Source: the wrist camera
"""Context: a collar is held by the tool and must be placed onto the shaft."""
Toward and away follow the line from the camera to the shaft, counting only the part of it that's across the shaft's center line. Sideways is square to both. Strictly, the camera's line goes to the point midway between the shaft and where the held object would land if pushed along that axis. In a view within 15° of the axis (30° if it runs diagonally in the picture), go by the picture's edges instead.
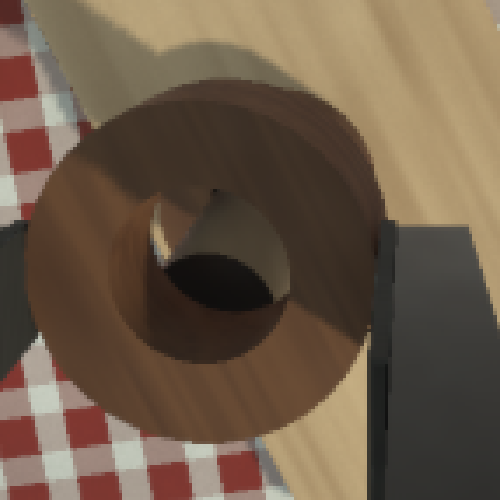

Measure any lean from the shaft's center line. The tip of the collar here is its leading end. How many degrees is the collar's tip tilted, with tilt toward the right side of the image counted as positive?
3°

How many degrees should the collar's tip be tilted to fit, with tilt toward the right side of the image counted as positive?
-3°

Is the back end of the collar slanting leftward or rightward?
It slants leftward.

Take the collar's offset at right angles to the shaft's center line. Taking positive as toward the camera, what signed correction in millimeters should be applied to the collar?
-10.1 mm

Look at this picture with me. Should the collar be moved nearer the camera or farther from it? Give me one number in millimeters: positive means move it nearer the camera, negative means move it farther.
-10.1 mm

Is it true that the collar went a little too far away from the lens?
No

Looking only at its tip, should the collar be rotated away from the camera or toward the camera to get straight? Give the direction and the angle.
Away from the camera, 3°

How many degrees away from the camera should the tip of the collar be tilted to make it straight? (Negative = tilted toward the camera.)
3°

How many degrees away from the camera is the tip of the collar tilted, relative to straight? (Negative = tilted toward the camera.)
-3°
